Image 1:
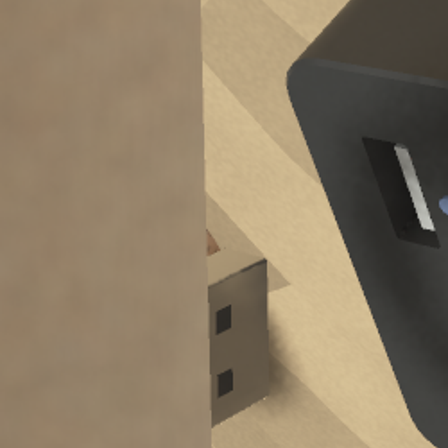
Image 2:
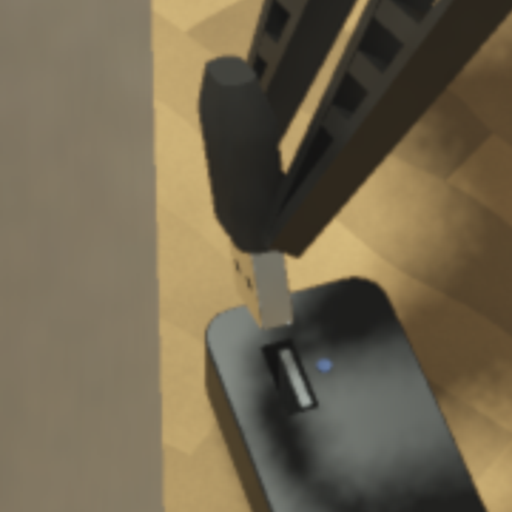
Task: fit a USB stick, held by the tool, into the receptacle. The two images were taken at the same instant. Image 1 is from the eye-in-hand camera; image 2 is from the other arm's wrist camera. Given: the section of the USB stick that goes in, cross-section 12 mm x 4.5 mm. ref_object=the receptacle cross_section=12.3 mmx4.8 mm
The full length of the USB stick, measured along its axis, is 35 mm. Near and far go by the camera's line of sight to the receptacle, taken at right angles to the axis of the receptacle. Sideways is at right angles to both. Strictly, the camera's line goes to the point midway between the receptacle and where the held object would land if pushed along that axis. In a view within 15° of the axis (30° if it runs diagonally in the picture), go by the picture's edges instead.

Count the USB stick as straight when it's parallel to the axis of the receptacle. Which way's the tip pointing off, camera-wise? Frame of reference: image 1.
Away from the camera.

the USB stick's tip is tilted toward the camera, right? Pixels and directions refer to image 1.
no

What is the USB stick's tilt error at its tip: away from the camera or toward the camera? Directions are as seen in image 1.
The tip is off by 21° away from the camera.

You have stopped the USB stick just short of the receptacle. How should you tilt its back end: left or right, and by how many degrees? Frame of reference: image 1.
Right, 17°

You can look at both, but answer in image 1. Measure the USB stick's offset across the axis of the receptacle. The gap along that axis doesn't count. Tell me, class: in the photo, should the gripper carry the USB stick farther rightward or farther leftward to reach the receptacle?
It should carry it farther rightward.

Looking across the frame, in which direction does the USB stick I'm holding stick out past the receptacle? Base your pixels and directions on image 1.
To the left.

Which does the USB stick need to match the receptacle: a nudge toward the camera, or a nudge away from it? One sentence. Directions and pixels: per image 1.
It needs a nudge toward the camera.

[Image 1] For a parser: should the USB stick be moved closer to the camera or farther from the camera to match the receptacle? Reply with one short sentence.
It should be moved closer to the camera.

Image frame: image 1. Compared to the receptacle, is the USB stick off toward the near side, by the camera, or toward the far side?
Toward the far side, 1.8 mm.
